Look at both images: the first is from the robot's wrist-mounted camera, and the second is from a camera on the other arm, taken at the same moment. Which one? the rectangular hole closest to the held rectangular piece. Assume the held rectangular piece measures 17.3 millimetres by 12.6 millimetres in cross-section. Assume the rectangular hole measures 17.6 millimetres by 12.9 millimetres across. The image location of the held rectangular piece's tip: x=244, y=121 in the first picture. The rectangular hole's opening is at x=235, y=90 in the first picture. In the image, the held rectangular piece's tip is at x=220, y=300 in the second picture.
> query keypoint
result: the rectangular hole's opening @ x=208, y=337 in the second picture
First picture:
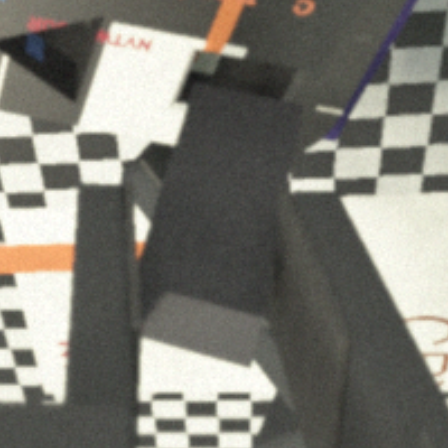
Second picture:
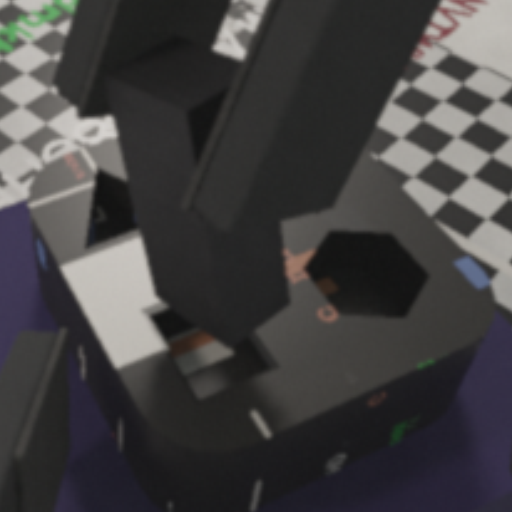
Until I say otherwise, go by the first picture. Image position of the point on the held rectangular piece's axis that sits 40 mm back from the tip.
x=191, y=326
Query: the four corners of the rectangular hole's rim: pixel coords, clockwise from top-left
x=197, y=53, x=299, y=72, x=272, y=125, x=175, y=106
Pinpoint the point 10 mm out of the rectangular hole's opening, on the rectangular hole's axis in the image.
x=241, y=132
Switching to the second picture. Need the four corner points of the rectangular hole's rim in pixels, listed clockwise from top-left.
x=147, y=311, x=216, y=284, x=271, y=364, x=199, y=396
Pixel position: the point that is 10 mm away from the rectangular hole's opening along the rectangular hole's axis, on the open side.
x=211, y=300
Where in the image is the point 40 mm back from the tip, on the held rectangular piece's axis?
x=179, y=70
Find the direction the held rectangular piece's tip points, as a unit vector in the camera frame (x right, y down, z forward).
[0.20, 0.79, 0.57]
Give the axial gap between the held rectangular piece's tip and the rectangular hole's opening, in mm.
9.1 mm
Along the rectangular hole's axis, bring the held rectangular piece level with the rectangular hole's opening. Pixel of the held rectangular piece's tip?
x=217, y=334
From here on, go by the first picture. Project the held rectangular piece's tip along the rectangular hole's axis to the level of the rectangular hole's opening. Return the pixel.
x=239, y=83
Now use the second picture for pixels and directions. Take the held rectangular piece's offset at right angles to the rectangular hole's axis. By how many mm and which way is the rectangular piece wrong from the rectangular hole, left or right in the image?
1.4 mm right
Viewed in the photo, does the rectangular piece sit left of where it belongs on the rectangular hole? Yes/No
No
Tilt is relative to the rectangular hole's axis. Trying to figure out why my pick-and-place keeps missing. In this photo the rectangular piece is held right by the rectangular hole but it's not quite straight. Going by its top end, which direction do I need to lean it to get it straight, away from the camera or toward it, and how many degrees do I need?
Toward the camera, 10°
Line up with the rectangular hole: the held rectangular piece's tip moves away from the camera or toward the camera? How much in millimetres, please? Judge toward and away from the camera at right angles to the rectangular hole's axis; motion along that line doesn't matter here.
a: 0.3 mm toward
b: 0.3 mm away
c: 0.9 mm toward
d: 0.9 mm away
c
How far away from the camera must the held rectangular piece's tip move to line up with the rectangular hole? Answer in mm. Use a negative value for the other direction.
-0.9
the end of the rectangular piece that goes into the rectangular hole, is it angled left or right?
right
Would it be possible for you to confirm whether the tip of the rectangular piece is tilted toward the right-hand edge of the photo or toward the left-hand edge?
It is tilted toward the right-hand edge.
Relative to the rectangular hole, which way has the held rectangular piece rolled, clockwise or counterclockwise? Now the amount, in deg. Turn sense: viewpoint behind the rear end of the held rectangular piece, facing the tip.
counterclockwise, 13°
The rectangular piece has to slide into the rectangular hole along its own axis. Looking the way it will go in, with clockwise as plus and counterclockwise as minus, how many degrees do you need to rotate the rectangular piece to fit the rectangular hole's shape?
+13°
